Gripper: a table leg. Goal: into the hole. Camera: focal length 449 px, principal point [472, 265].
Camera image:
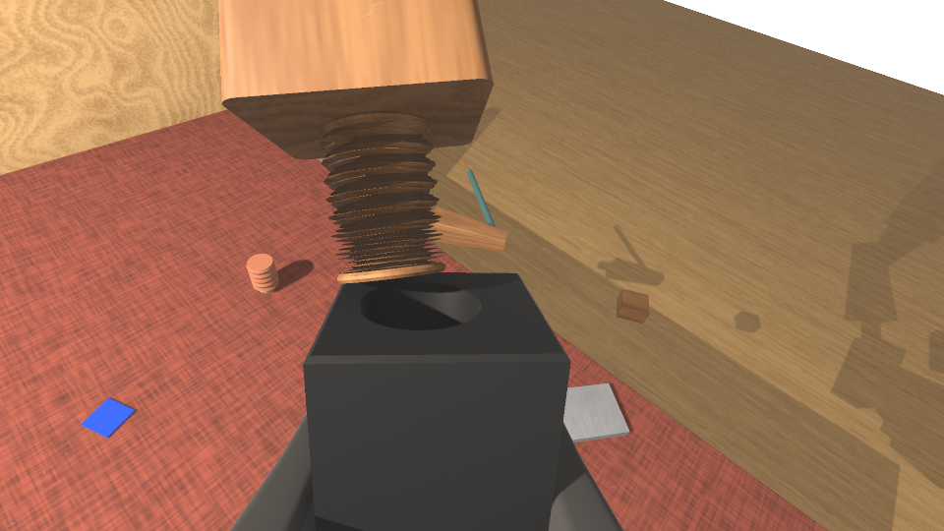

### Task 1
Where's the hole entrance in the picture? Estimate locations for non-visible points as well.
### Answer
[420, 303]
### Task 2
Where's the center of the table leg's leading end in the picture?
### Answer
[393, 276]
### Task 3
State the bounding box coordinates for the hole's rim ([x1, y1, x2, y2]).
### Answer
[358, 282, 481, 330]
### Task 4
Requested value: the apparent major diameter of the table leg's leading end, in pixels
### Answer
103
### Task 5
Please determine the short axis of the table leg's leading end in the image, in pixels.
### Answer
4
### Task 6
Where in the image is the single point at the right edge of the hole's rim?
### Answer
[480, 302]
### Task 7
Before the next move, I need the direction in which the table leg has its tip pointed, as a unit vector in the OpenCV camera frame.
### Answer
[0.11, 0.99, 0.03]
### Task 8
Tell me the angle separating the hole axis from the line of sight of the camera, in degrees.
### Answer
67
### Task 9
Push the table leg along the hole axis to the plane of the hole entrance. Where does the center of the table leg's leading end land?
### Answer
[393, 292]
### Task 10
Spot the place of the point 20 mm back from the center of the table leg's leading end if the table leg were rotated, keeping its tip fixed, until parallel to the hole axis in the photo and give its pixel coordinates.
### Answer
[392, 131]
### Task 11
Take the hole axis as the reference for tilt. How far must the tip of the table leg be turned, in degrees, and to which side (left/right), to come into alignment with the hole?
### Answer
7 degrees, left
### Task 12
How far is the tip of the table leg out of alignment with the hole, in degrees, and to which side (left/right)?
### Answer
7 degrees, right
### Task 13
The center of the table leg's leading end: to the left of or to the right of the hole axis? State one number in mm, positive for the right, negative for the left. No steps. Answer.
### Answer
-3.8
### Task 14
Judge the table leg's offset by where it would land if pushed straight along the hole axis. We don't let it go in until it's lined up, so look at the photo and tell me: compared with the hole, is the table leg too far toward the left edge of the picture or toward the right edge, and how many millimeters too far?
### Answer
Toward the left edge, 3.8 mm
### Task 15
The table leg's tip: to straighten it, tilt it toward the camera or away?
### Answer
Away, by 17°.
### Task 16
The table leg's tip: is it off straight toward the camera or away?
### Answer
Toward, by 17°.
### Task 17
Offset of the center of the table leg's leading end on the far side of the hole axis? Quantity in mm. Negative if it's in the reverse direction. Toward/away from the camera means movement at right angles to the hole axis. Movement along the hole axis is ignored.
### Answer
4.1
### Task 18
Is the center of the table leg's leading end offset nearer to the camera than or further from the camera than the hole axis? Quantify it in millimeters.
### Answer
4.1 mm further
